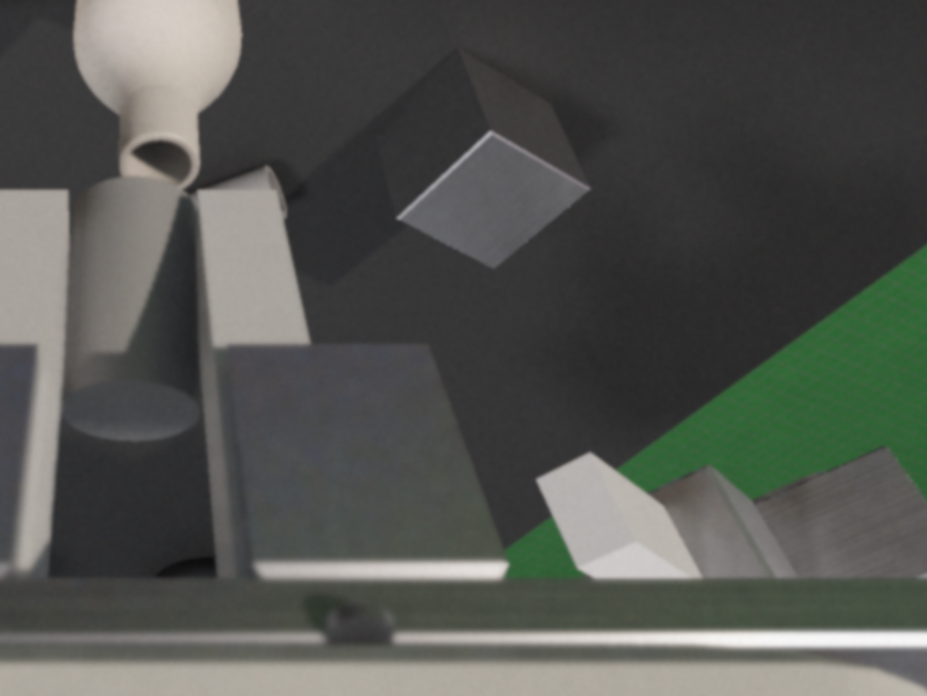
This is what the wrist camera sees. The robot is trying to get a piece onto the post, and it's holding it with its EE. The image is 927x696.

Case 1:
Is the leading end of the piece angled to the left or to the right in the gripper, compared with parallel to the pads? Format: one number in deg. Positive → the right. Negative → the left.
+1
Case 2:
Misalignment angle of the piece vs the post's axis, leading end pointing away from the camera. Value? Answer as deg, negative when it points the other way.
-12
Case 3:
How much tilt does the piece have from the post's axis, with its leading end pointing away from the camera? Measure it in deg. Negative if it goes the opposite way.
-12
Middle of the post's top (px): (158, 165)
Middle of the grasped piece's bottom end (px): (135, 212)
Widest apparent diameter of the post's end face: 81 px
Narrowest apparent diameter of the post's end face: 62 px
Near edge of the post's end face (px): (159, 133)
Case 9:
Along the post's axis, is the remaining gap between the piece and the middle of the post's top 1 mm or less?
No
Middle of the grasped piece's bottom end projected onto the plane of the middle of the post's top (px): (135, 162)
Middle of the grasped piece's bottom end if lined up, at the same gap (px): (159, 215)
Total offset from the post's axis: 3 mm
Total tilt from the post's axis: 12°
